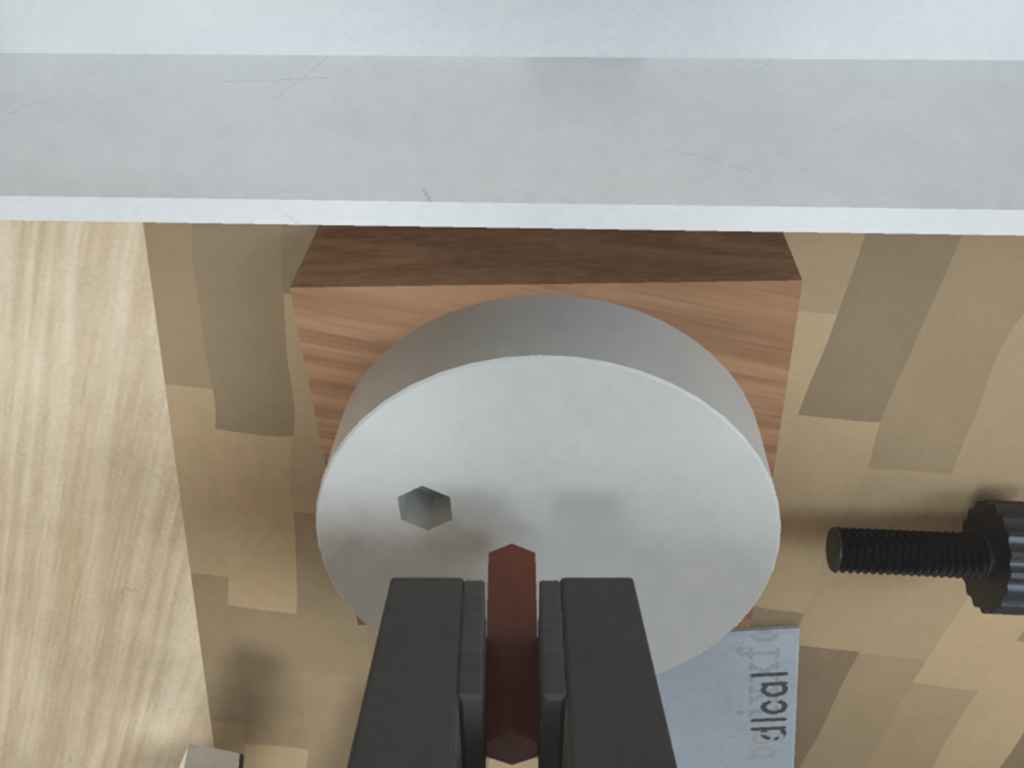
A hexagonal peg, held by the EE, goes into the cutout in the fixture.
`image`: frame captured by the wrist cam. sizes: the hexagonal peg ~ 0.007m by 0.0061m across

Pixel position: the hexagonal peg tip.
(511, 559)

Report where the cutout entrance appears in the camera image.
(425, 508)

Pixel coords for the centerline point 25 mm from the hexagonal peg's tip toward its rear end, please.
(511, 731)

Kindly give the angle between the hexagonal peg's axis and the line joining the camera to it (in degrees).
48°

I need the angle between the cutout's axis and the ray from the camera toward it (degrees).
44°

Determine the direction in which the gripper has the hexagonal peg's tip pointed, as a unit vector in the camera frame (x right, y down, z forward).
[0.00, -0.61, 0.79]

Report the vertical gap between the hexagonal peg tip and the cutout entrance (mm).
6 mm

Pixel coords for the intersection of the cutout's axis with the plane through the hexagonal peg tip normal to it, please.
(419, 538)

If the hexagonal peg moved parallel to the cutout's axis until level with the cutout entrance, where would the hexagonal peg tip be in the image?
(514, 529)

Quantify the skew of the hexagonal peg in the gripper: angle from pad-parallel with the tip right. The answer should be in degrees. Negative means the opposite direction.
0

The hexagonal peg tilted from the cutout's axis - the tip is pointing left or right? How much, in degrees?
left, 3°

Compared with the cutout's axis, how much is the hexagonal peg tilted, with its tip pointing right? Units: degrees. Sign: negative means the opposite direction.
-3

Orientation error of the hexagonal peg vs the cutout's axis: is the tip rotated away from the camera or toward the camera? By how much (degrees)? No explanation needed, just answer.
toward, 2°

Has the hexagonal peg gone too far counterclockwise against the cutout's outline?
No

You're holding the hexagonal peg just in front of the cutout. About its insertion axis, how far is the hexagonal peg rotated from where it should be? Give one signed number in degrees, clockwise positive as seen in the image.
+3°

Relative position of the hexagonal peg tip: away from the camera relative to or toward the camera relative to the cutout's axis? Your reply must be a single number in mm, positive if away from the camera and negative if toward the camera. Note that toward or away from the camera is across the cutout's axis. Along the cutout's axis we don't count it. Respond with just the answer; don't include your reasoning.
+2
